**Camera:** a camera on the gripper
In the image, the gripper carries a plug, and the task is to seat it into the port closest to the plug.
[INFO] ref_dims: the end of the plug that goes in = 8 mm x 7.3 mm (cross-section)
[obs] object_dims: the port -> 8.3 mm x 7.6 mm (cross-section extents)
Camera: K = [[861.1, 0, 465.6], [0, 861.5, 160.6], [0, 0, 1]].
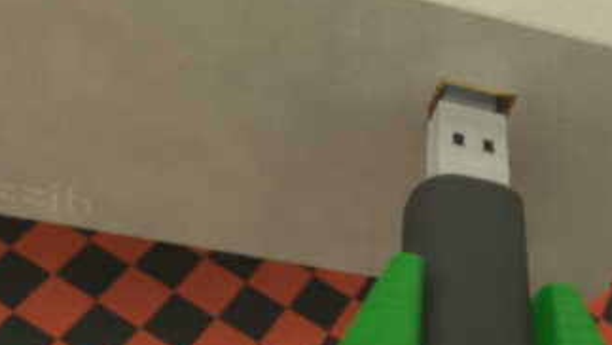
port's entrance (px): [467, 111]
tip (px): [462, 126]
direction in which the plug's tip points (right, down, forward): [-0.01, -0.75, 0.66]
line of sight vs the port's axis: 46 degrees
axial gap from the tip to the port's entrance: 0.0015 m
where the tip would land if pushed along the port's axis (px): [462, 117]

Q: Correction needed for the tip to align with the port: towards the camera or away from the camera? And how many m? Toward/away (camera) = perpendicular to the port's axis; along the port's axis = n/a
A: towards, 0.0009 m

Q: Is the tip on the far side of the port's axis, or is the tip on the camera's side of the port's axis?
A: far side

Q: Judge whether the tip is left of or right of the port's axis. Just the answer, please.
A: left

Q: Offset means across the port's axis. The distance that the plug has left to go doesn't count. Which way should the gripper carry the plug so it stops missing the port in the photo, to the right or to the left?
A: It should carry it to the right.
